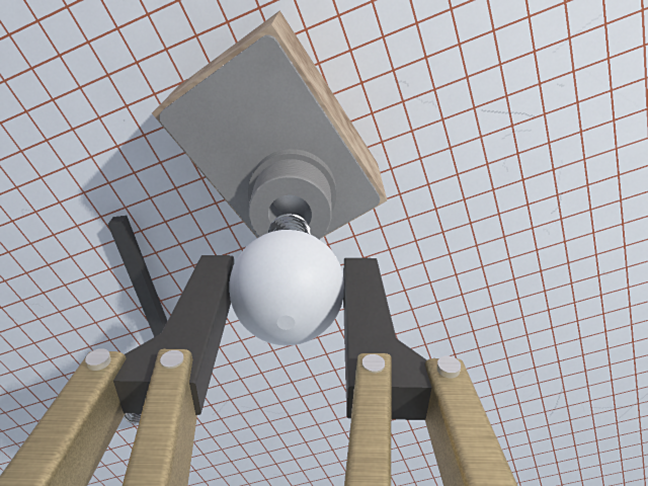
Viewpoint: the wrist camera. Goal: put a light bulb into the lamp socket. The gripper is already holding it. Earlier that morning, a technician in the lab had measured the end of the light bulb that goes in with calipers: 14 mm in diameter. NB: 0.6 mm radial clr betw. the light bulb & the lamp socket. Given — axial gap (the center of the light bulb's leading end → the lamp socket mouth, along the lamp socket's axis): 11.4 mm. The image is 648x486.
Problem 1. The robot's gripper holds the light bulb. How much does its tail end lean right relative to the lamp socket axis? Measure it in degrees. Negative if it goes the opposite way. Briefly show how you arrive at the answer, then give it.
Leading end at (289, 231)
30 mm back along its center line: (287, 283)
If it were straight, that would be at (283, 286)
The difference has a component of 3.5 px right
At about 3.66 px/mm, that's 3.5 / 3.66 = 1.0 mm
Its tail end leans asin(1.0 / 30) = 2° that way, so its leading end points left
So: 2
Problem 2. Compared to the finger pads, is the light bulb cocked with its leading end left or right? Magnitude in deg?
left, 3°
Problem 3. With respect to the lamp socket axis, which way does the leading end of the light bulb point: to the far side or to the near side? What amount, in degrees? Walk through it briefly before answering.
If it were straight, the light bulb would be seen about 30° from end-on
It's seen about 28° from end-on
Its tail end leans 30 - 28 = 2° to the near side, so its leading end points to the far side
So: far side, 2°
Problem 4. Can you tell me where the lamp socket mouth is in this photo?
(290, 214)
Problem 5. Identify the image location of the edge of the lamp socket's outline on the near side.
(292, 195)
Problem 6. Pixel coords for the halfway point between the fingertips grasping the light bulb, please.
(289, 271)
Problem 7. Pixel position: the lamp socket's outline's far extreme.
(288, 233)
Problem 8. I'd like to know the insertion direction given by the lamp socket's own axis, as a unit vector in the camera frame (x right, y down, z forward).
[0.00, -0.52, 0.85]
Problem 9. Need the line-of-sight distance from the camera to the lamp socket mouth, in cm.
17.1 cm
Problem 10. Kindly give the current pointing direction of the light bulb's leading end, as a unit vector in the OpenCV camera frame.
[-0.04, -0.48, 0.88]
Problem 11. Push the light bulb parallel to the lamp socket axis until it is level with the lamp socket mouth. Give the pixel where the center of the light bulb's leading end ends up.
(291, 215)
